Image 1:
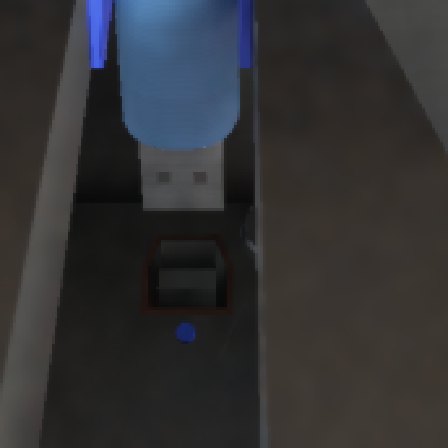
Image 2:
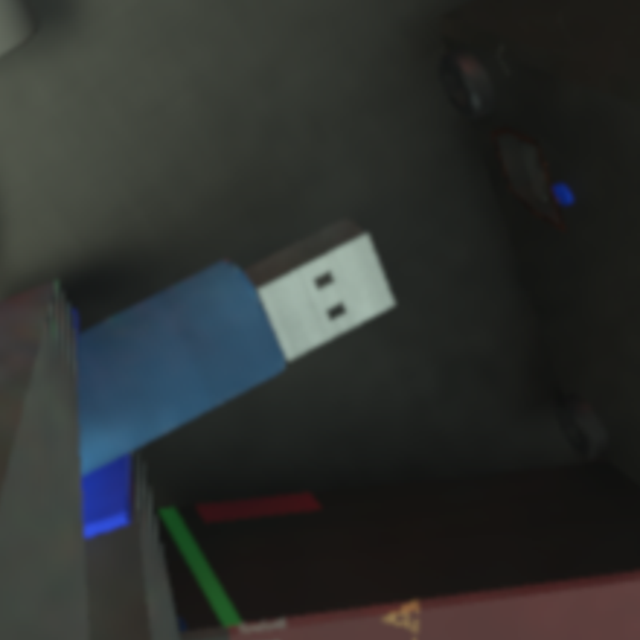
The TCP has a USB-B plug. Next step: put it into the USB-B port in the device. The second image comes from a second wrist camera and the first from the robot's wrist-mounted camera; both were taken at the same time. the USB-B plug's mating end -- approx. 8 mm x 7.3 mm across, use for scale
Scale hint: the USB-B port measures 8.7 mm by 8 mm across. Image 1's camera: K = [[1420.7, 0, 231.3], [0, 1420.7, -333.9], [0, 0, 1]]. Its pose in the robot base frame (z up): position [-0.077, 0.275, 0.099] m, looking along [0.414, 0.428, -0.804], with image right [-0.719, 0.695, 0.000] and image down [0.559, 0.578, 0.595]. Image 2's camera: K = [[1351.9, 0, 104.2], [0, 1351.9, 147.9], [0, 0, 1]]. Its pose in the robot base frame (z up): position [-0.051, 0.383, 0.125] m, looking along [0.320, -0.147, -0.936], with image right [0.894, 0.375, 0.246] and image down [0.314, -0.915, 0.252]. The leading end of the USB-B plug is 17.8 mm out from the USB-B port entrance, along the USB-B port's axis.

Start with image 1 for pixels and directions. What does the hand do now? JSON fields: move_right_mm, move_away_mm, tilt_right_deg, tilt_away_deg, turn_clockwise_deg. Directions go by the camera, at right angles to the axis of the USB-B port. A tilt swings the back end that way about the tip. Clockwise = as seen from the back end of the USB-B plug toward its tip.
{"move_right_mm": -0.1, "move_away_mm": 0.0, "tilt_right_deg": 0, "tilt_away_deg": 0, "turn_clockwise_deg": 0}
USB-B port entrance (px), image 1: (187, 274)
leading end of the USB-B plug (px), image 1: (184, 179)
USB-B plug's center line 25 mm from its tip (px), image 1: (177, 18)
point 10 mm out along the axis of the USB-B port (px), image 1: (185, 222)
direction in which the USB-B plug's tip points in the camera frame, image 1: [0.01, 0.81, 0.59]
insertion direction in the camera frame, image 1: [0.00, 0.80, 0.60]
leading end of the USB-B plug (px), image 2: (366, 255)
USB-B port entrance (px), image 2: (525, 173)
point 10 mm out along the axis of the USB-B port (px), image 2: (437, 219)
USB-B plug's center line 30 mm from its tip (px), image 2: (87, 400)
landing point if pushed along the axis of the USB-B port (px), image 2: (525, 173)
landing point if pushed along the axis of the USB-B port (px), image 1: (188, 274)
